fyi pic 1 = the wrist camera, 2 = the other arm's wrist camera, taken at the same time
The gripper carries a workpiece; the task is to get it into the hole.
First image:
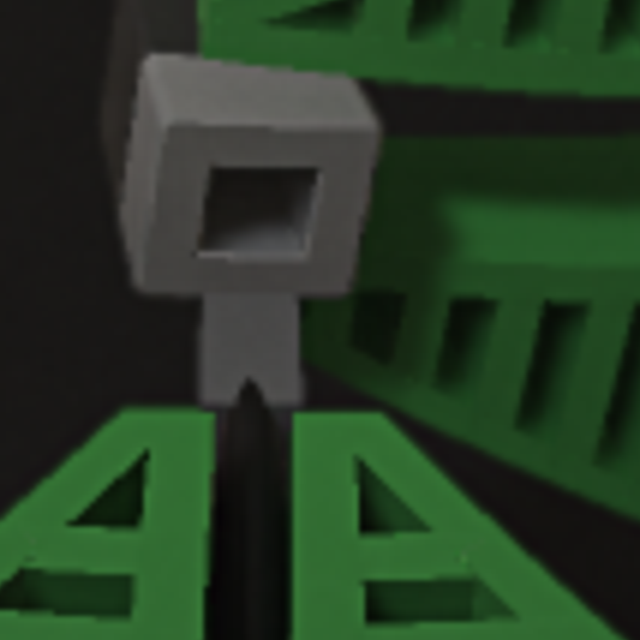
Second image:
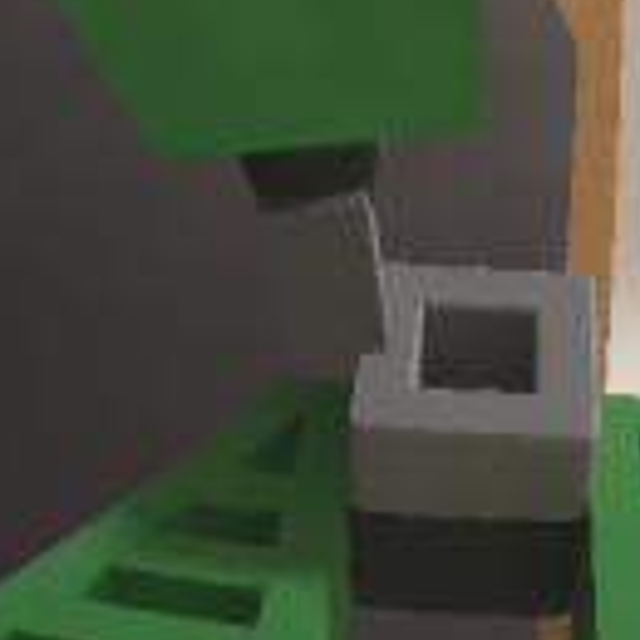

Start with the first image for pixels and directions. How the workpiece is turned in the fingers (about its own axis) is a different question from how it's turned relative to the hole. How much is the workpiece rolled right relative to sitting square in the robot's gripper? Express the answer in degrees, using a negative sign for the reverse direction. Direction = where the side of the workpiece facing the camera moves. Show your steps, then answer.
Across its leading end, its midline runs from (203, 323) to (296, 324)
Square in the fingers, that would run from (203, 323) to (296, 324)
So it's rolled about 0°
Answer: 0

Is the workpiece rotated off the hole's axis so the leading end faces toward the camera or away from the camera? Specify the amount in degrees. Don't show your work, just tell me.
toward, 3°

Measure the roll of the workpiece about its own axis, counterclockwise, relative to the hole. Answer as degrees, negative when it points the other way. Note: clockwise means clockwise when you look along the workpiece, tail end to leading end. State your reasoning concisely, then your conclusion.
Across its leading end, its midline runs from (203, 323) to (296, 324)
Matched to the hole, that would run from (203, 319) to (295, 328)
So it's rolled about 7° counterclockwise
Answer: 7

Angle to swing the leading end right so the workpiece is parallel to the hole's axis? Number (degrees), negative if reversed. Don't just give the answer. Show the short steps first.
Leading end at (249, 324)
20 mm back along its center line: (250, 535)
If it were straight, that would be at (313, 510)
The difference has a component of 69.2 px left
At about 18.4 px/mm, that's 69.2 / 18.4 = 3.8 mm
Its tail end leans asin(3.8 / 20) = 11° that way, so its leading end points right
Answer: -11

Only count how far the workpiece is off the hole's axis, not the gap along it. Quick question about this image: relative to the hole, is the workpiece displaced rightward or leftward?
It's displaced leftward.

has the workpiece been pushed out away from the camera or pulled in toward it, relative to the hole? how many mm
pushed out away from the camera, 7.6 mm
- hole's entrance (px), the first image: (259, 214)
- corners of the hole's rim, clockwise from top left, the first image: (213, 169), (319, 172), (303, 256), (200, 254)
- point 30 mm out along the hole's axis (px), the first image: (370, 499)
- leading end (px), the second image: (336, 326)
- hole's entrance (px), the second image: (476, 347)
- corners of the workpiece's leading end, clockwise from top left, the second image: (288, 299), (385, 294), (388, 354), (285, 359)
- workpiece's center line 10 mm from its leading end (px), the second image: (316, 200)
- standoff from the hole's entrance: 1.4 mm
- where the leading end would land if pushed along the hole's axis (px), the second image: (337, 339)
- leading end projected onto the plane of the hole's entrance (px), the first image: (245, 313)
